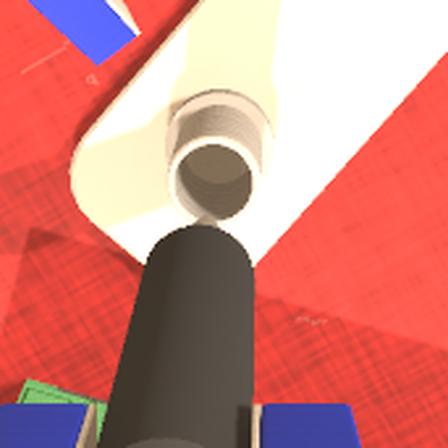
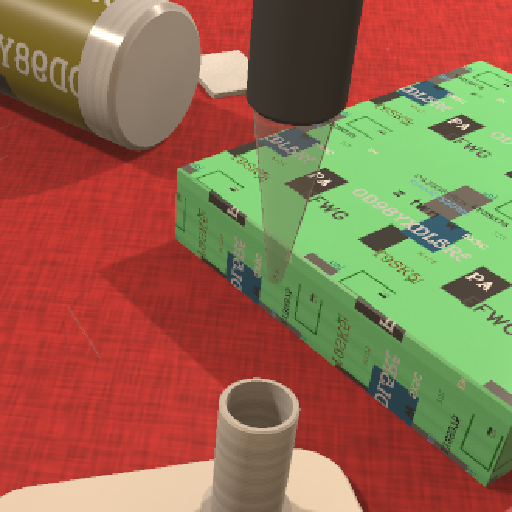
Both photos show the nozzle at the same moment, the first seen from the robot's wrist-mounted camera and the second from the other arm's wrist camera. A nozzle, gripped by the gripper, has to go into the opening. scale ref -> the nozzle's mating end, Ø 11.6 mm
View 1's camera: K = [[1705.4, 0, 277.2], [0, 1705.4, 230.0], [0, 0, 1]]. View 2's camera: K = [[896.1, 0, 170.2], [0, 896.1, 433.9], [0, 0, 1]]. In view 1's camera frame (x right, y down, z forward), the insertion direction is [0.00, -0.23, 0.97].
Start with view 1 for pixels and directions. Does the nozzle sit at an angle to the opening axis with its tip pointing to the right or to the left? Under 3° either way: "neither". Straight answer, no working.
neither
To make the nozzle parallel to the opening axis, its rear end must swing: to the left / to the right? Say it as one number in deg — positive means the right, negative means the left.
0
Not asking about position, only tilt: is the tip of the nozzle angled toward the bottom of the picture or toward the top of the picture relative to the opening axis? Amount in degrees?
0°
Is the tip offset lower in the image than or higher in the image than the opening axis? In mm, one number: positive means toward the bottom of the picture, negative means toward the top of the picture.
-0.1
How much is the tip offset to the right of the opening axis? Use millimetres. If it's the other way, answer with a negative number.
0.0
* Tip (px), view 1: [206, 223]
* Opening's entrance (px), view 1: [213, 183]
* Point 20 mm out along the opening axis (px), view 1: [208, 211]
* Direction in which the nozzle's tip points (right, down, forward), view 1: [-0.01, -0.23, 0.97]
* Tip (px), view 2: [275, 279]
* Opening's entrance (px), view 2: [259, 403]
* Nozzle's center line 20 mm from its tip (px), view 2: [288, 164]
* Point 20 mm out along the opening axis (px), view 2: [270, 316]
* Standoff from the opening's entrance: 27.7 mm
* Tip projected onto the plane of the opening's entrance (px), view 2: [259, 404]
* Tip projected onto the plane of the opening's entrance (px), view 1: [213, 182]
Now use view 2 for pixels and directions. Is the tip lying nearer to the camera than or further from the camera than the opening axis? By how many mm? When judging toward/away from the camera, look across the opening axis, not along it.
Nearer, 0.1 mm
